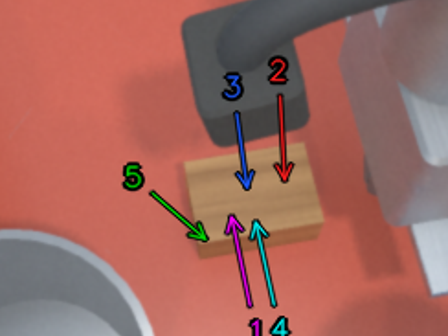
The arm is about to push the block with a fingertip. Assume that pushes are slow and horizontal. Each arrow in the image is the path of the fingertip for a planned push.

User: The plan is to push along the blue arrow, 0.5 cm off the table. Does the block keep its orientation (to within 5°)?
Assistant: Yes.
